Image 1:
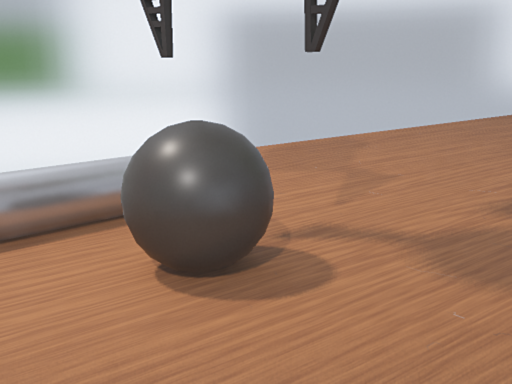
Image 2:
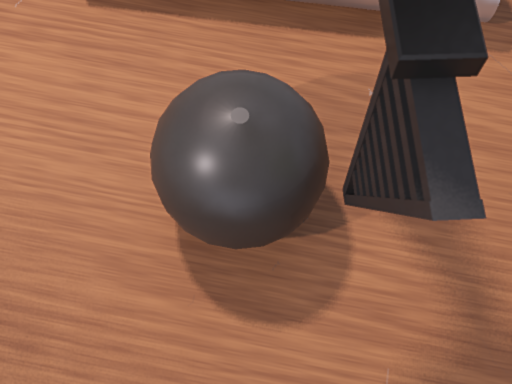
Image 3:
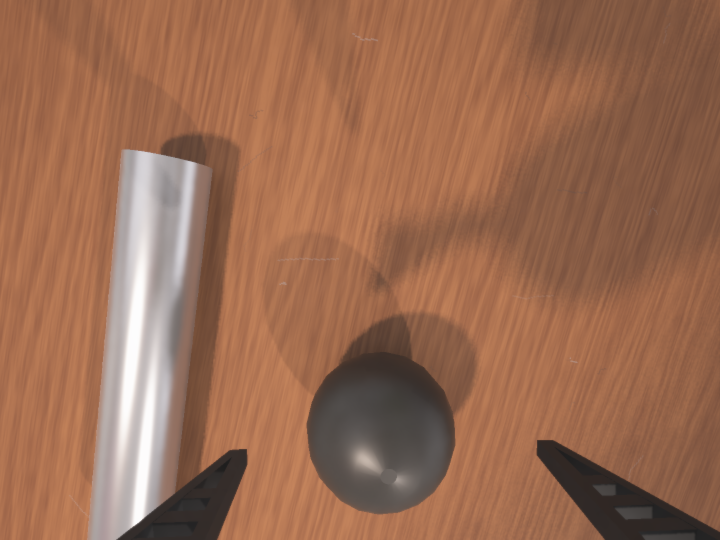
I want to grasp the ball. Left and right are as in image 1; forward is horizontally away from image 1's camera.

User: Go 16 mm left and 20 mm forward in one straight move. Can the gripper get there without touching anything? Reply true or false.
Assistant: true
